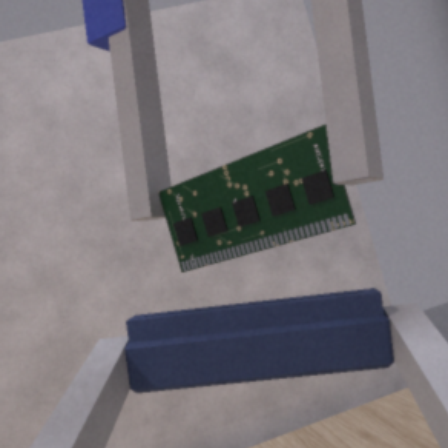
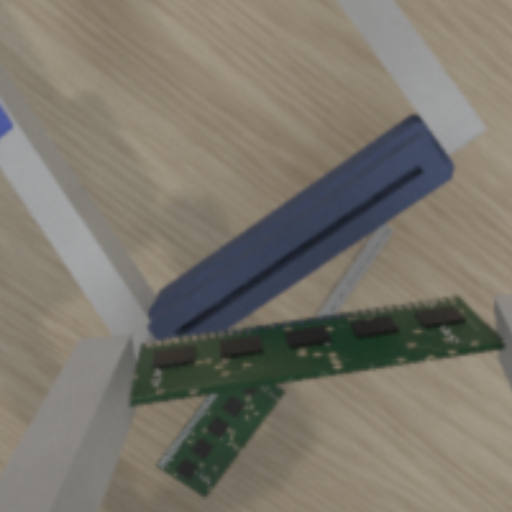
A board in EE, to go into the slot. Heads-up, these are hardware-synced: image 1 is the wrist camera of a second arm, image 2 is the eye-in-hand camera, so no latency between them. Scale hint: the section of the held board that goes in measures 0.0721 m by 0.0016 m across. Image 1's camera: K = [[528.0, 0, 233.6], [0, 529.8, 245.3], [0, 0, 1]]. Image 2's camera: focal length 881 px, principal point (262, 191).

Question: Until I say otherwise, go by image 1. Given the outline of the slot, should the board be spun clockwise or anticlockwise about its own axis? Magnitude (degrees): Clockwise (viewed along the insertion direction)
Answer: Anticlockwise, 29°
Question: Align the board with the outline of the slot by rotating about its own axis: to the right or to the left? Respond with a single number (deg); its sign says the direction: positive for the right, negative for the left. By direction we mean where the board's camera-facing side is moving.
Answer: +29
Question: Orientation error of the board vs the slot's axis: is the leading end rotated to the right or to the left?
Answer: Right
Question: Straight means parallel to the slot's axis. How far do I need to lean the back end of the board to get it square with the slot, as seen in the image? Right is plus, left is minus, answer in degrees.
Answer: 9°
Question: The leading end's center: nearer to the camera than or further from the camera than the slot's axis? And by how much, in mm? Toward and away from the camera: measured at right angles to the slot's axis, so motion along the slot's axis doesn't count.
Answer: Further, 9.3 mm
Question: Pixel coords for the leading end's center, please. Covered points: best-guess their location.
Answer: (259, 251)
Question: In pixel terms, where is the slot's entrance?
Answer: (251, 304)
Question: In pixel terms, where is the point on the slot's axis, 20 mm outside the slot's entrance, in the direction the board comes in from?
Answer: (244, 244)
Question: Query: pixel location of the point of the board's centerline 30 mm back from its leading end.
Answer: (235, 168)
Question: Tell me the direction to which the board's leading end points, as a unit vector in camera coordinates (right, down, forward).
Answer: [0.28, 0.96, 0.00]
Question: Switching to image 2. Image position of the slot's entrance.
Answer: (294, 254)
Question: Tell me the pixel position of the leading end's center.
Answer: (301, 322)
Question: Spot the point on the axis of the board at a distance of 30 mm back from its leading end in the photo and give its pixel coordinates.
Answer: (317, 369)
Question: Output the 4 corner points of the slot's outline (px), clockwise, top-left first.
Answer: (176, 329), (415, 165), (421, 174), (181, 337)
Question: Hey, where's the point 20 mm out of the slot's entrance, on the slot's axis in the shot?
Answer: (291, 283)
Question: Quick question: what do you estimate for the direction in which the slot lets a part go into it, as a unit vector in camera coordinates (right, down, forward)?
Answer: [0.07, -0.25, 0.97]
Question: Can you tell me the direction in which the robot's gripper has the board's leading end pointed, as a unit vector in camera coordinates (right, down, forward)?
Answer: [-0.06, -0.16, 0.99]
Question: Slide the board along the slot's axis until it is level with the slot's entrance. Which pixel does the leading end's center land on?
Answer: (303, 295)
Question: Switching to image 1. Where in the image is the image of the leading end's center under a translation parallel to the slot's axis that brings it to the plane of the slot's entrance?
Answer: (265, 298)
